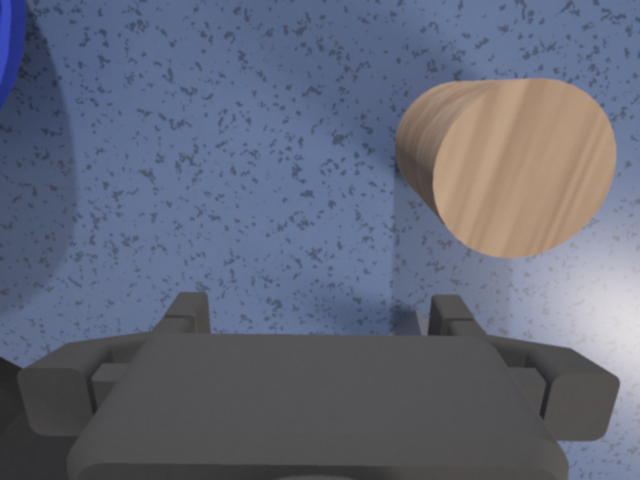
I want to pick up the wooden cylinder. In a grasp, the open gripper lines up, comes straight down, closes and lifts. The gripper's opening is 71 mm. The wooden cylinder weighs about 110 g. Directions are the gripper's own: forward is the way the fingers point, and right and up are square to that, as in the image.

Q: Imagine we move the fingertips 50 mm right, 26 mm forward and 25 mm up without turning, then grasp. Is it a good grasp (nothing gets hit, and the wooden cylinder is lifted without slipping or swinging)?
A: No

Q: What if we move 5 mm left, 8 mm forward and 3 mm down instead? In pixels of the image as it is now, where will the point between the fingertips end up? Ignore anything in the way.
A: [304, 313]

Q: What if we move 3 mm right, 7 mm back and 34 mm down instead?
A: [328, 413]
